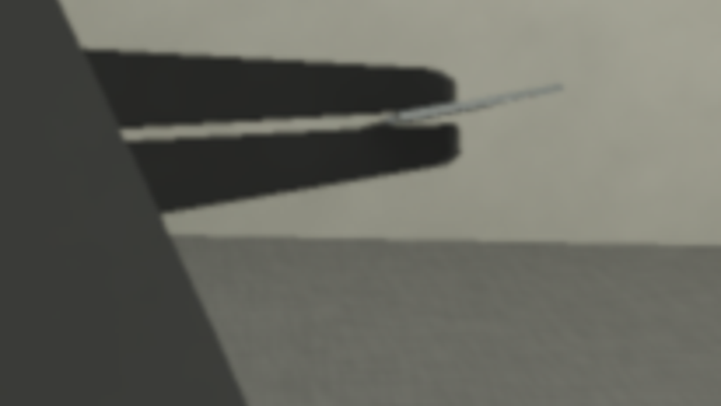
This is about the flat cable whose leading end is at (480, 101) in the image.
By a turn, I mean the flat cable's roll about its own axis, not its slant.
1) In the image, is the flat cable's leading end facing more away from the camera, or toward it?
Toward

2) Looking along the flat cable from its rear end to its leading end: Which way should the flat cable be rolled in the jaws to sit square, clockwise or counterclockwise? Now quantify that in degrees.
Counterclockwise, 8°

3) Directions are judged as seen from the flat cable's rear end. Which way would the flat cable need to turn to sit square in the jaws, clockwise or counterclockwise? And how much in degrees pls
Counterclockwise, 8°

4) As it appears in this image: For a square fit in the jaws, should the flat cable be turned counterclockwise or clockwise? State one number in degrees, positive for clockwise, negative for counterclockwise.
8

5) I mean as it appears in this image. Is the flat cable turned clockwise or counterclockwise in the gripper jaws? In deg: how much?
Counterclockwise, 8°
